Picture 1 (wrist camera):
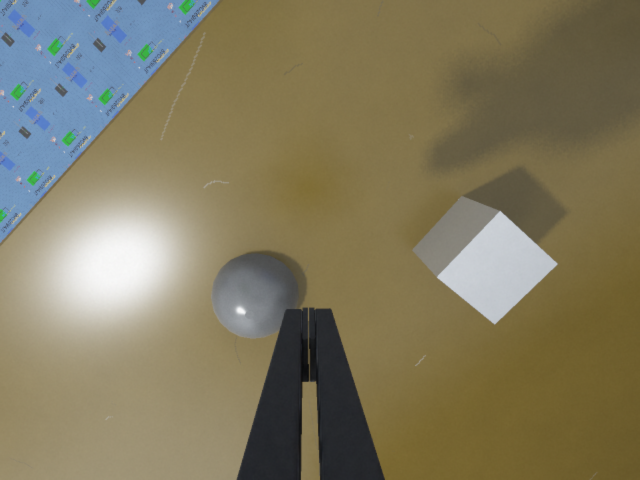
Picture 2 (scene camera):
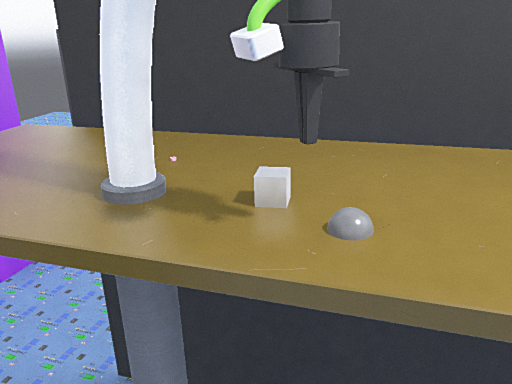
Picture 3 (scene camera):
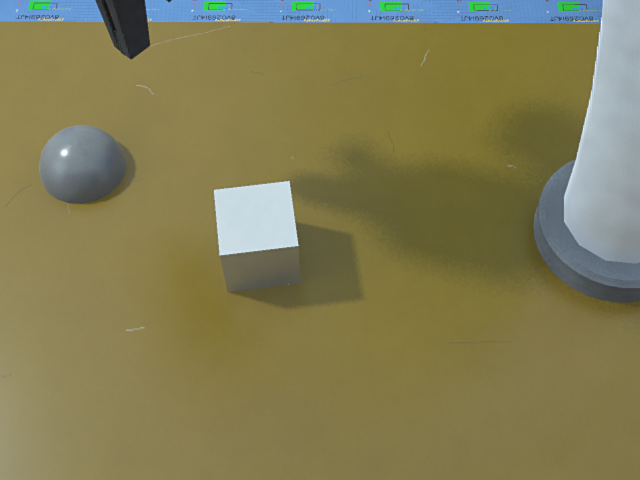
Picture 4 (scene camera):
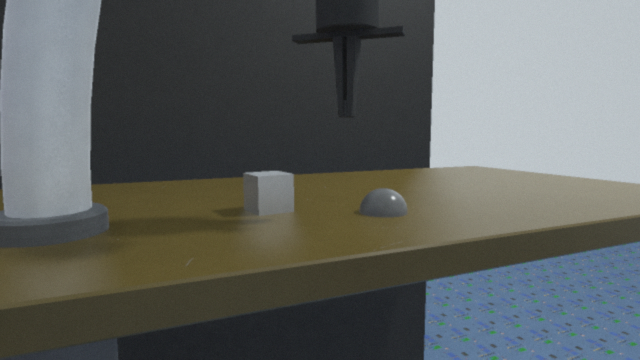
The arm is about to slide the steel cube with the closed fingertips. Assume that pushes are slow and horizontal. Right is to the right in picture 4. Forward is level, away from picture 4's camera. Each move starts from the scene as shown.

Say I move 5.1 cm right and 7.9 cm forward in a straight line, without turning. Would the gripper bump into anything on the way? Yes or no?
No

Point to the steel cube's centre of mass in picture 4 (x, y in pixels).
[268, 192]

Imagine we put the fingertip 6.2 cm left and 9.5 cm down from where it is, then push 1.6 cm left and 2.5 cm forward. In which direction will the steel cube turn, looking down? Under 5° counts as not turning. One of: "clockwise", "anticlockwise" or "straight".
straight

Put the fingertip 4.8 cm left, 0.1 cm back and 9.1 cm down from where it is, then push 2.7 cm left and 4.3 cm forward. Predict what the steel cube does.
It slides, and turns counterclockwise by about 40° (seen from above).

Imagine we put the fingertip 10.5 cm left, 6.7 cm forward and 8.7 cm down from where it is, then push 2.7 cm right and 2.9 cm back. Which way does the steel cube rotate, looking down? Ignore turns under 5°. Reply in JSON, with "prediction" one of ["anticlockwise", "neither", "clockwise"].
{"prediction": "clockwise"}

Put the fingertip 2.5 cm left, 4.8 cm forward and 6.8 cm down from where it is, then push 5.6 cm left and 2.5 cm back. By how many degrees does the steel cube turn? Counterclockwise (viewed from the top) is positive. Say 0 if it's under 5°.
-46
